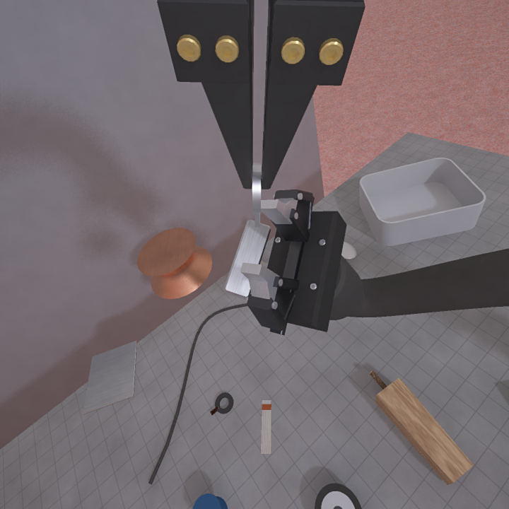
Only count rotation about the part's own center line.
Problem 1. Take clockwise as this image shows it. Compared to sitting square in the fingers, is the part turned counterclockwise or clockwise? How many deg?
0.0°
